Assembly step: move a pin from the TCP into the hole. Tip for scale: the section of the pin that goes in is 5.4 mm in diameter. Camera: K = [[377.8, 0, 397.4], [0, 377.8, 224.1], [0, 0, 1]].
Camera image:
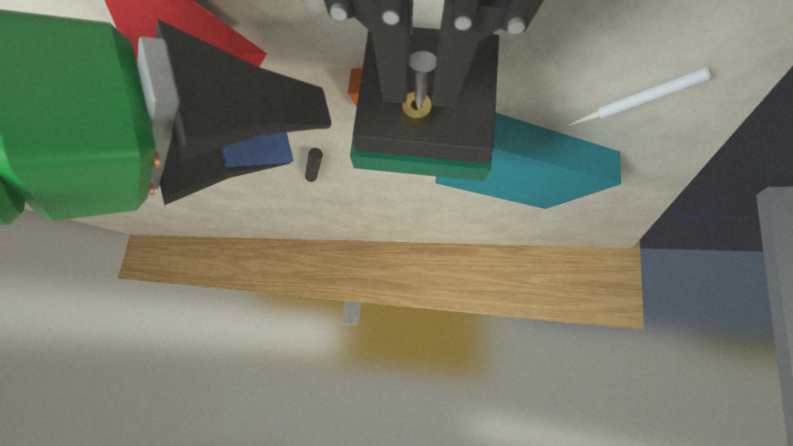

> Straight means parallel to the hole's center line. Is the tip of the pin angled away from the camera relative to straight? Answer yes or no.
no
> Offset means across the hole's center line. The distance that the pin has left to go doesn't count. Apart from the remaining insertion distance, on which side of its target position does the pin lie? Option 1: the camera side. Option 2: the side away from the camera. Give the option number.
1
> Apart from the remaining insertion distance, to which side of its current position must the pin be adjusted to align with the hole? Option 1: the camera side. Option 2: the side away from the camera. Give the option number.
2
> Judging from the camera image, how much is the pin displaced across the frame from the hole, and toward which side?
1.2 mm toward the right
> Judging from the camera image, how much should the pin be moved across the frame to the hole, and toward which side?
1.2 mm toward the left
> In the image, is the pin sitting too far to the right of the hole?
Yes
